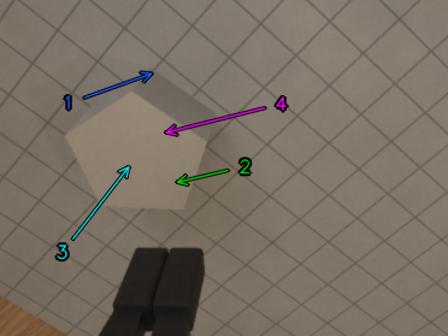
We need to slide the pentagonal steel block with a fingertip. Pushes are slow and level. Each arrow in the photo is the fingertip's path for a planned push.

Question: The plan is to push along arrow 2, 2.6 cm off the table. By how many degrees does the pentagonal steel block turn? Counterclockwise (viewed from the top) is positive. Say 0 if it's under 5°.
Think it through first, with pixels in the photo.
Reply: The push goes from (228, 170) to (177, 182).
In the photo, it goes mostly left.
The center of mass is at (146, 143). Projected to the push's height, it's at (143, 149).
The push's line passes below the center of mass.
Pushing left, below the center of mass, turns it clockwise.
Answer: -19
